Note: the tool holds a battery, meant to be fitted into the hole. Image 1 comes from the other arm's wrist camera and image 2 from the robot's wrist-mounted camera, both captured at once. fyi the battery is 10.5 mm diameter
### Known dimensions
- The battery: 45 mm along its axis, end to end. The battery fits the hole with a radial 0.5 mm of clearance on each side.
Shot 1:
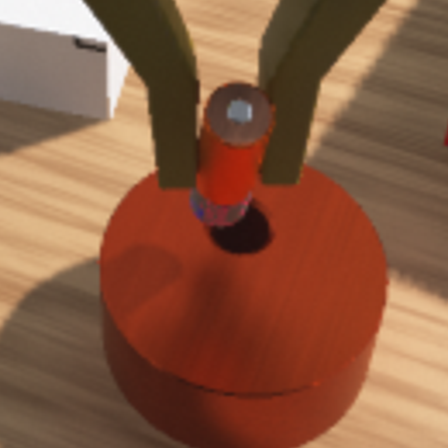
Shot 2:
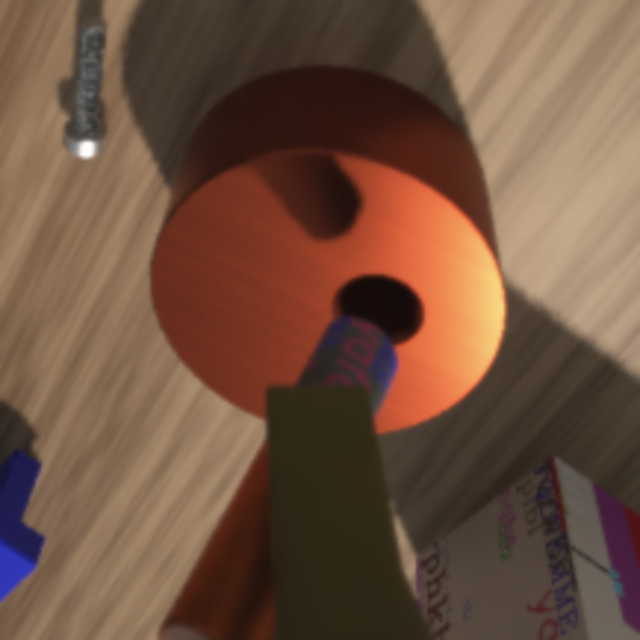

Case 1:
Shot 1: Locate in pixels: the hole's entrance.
(239, 224)
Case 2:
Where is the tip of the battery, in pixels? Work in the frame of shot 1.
(218, 198)
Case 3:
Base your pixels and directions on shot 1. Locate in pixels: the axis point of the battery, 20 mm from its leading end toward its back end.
(226, 164)
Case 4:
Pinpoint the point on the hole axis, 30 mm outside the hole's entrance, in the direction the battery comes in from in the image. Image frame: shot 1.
(249, 124)
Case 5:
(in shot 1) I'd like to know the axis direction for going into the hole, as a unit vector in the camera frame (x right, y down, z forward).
[0.04, 0.68, 0.73]
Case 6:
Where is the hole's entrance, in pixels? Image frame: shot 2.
(378, 311)
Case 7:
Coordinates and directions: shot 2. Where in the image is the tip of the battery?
(361, 348)
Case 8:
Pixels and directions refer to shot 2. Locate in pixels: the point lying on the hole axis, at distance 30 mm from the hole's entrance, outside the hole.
(378, 500)
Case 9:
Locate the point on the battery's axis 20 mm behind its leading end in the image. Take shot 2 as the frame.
(302, 467)
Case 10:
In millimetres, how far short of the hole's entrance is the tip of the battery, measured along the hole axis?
12 mm
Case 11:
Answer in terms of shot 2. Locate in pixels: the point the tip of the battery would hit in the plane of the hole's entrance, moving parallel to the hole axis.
(362, 283)
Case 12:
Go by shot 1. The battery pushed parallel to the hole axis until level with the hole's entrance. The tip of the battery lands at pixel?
(215, 237)
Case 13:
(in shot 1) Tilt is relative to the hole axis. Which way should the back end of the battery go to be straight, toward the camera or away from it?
Away from the camera, by 18.8°.
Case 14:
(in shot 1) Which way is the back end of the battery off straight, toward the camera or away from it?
Toward the camera, by 18.8°.
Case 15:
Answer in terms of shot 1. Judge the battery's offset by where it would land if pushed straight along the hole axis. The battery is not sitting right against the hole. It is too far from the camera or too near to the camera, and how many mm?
Too near to the camera, by 3 mm.
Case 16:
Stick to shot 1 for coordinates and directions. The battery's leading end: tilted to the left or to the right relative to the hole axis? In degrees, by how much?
3.0 degrees left
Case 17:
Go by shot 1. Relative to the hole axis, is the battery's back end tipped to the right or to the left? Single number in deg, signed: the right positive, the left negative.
3.0
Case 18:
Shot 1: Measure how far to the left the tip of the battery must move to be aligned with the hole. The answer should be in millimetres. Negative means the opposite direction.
-4
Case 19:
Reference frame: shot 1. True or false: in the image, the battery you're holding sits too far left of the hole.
True
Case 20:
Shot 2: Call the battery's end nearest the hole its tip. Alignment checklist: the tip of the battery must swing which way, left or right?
left
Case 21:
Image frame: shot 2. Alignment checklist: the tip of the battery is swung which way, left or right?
right
